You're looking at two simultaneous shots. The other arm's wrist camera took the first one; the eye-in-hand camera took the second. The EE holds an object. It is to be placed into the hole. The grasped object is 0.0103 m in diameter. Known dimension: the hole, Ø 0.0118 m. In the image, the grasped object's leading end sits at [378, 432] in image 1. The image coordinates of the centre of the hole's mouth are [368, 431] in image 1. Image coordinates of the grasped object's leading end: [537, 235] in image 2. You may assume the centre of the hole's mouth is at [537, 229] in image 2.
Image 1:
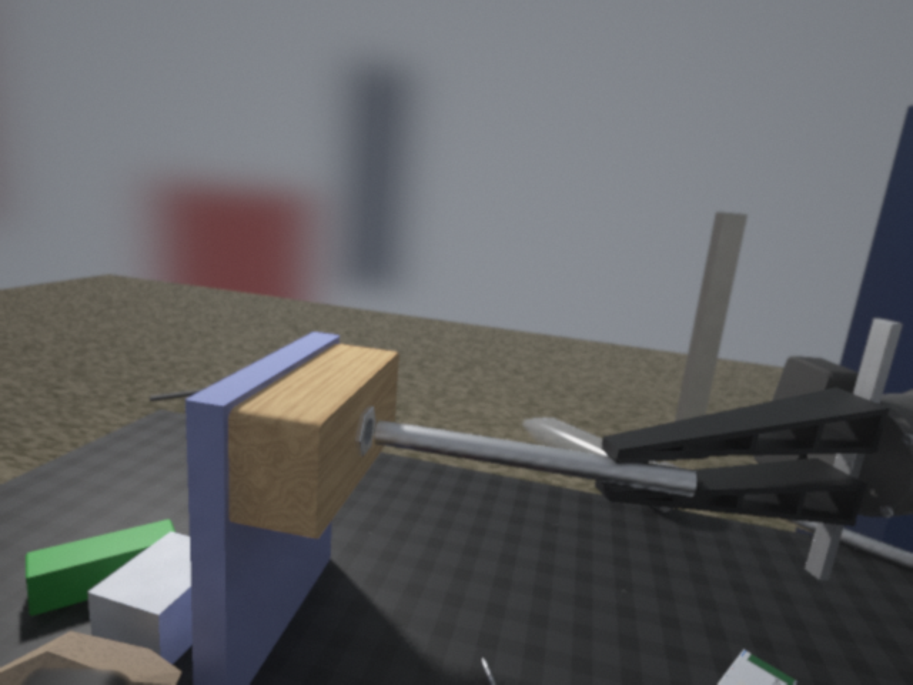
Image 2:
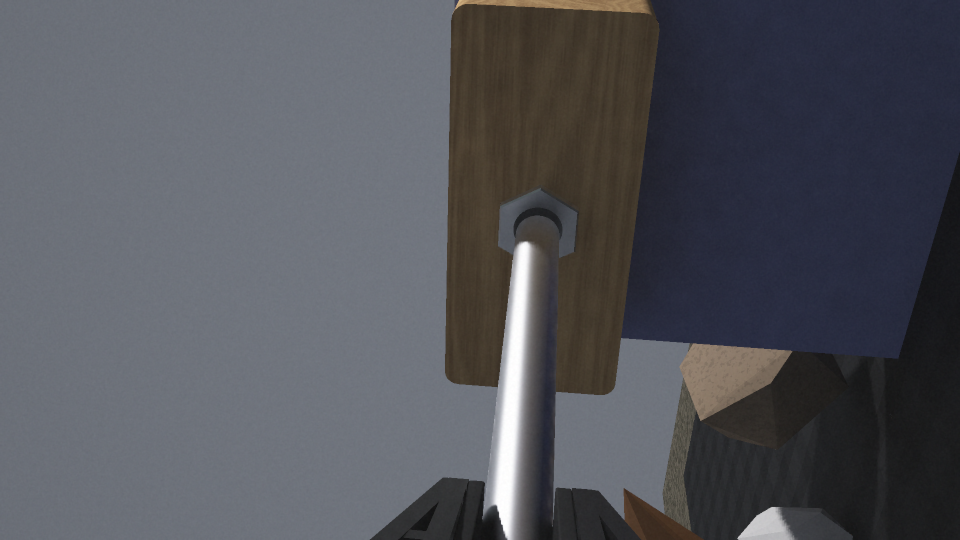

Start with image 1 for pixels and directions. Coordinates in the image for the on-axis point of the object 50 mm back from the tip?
[494, 451]
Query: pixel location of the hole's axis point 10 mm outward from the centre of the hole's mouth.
[391, 435]
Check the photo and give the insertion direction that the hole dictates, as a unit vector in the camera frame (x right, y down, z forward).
[-0.98, -0.13, 0.16]
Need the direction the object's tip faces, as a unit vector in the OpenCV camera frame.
[-0.98, -0.13, 0.16]
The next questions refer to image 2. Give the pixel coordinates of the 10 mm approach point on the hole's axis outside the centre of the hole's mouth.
[536, 249]
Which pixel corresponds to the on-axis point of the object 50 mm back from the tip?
[529, 353]
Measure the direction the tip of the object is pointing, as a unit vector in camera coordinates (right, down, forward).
[0.09, -0.47, 0.88]
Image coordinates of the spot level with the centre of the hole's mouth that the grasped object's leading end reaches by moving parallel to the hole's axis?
[538, 227]
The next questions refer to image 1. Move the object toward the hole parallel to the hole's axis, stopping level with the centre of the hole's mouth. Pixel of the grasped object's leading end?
[369, 430]
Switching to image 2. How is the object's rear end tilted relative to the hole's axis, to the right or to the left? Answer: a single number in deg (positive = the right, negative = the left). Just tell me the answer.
0
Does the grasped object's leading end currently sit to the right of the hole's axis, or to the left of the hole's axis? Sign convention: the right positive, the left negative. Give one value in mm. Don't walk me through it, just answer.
0.0
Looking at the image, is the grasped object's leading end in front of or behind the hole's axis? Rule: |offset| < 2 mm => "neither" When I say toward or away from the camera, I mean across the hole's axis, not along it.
neither
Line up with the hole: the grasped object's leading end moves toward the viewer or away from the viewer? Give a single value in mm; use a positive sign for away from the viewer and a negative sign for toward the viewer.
+0.6
